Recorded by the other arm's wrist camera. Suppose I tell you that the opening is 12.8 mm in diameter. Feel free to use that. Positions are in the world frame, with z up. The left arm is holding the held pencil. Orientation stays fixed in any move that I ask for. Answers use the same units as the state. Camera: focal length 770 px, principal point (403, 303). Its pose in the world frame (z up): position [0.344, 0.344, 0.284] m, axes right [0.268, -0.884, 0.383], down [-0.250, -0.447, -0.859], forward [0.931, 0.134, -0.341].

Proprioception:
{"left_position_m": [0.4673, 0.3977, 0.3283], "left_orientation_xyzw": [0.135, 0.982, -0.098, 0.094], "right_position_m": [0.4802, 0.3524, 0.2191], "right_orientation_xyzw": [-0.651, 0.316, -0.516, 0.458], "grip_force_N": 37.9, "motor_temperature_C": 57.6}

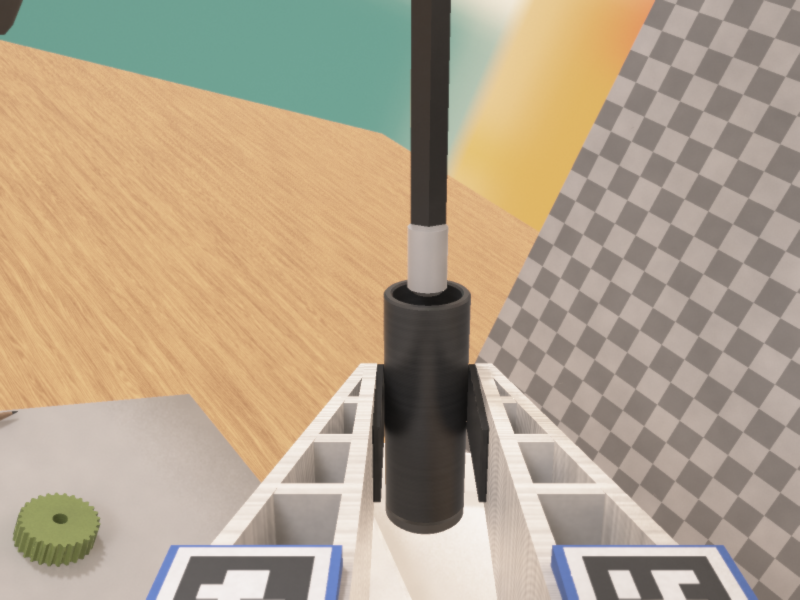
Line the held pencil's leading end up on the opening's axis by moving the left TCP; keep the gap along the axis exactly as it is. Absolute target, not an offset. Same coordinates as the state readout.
[0.4673, 0.3977, 0.3283]
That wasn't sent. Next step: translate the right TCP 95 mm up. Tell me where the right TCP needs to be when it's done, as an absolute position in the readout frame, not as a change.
[0.4802, 0.3524, 0.3141]
